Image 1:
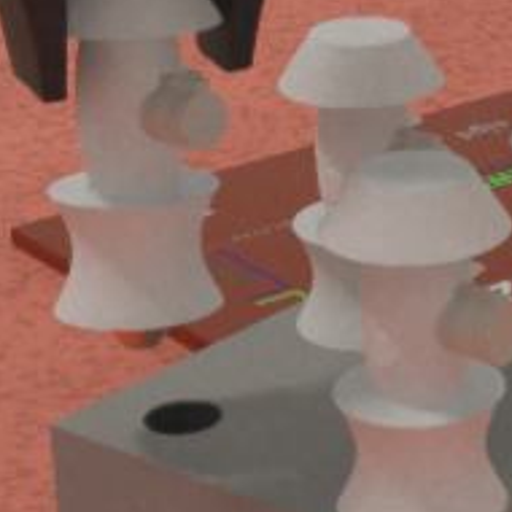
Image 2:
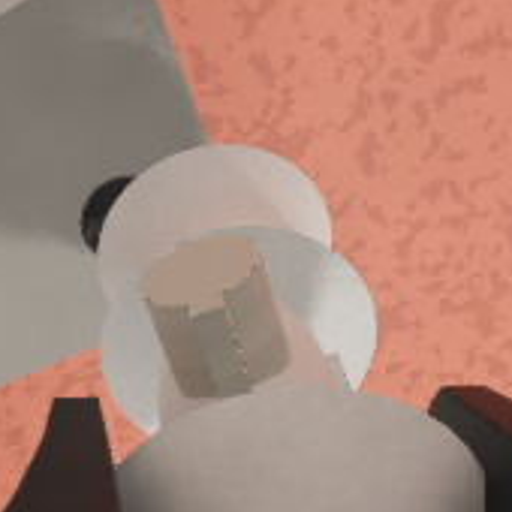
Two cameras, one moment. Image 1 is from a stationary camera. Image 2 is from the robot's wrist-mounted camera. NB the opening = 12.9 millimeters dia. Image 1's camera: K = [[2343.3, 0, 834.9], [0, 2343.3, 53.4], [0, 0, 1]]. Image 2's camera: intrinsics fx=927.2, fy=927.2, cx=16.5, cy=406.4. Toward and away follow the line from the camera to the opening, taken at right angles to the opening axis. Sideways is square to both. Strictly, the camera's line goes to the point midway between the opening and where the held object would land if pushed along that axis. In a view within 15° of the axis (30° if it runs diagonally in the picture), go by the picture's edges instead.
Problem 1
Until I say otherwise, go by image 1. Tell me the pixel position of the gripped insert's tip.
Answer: x=141, y=344
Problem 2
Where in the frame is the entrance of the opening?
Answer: x=183, y=417
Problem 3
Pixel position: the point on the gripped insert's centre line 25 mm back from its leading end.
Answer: x=135, y=206
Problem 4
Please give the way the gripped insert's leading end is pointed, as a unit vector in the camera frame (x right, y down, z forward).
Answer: [-0.02, 0.98, 0.21]
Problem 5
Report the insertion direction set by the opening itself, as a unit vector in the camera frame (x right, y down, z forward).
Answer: [-0.03, 0.95, 0.31]
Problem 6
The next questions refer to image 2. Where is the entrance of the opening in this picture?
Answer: x=126, y=221
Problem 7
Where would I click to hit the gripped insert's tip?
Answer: x=206, y=230
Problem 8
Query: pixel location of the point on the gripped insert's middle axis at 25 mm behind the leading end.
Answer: x=231, y=331
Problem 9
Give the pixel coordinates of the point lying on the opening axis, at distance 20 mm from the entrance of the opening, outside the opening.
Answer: x=141, y=273
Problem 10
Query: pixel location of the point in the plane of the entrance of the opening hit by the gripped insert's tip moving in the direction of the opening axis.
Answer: x=185, y=185
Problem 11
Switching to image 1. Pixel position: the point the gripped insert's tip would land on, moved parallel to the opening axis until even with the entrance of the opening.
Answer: x=147, y=440
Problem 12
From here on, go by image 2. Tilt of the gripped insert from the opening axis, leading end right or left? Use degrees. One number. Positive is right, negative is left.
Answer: +5
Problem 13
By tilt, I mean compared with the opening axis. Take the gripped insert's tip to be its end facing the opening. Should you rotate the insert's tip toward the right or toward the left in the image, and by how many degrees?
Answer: Toward the left, 5°
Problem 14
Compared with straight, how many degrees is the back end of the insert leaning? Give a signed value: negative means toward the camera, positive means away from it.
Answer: +4°
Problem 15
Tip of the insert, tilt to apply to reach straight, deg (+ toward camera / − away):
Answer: -4°
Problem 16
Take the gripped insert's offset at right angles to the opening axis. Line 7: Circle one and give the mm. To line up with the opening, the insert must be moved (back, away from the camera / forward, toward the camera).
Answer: Back, away from the camera, 2 mm
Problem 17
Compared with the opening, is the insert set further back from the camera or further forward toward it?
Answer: Further forward
